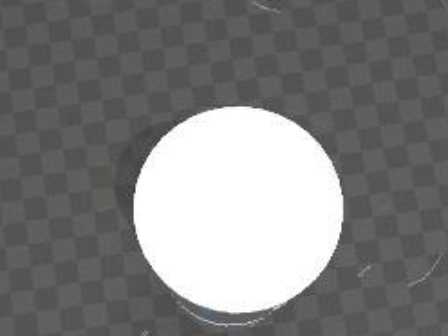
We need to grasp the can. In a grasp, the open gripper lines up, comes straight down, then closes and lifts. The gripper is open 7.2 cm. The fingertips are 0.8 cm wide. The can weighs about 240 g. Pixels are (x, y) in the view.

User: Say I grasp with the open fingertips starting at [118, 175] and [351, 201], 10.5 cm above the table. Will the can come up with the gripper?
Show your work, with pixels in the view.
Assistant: Way in: clear.
The fingers overlap it by 2.9 cm from their tips.
Width at the pads: 4.8 cm
Once gripped, the pads press on it about 15° from head-on.
Weight: about 240 g
Center of mass: [230, 254], 1.4 cm horizontally from the middle of where it's gripped
The pads can hold that.
Answer: Yes
